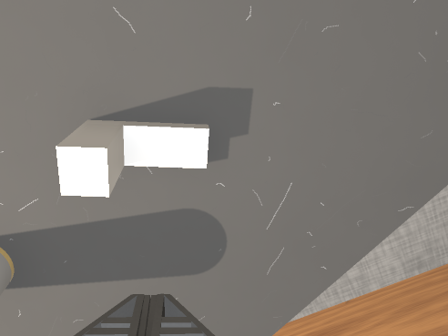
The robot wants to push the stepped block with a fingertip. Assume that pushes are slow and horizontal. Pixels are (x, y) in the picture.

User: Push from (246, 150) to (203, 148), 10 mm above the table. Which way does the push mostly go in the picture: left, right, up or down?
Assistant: left

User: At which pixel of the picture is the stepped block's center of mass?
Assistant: (118, 151)

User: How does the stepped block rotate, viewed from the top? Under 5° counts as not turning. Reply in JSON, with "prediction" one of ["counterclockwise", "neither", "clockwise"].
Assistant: {"prediction": "neither"}
